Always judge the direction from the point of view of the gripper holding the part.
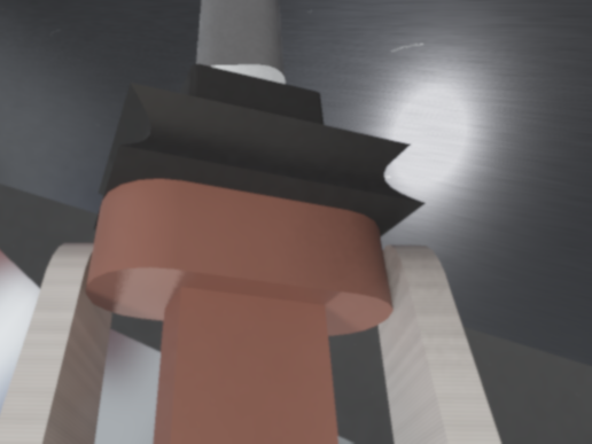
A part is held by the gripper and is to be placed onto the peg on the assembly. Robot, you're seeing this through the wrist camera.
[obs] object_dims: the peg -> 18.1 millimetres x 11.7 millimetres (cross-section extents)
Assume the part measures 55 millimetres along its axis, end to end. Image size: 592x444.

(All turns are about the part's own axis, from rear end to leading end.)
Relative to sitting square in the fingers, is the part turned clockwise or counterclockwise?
Clockwise
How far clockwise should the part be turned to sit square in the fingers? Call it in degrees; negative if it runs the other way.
-20
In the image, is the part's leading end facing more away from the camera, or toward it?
Away
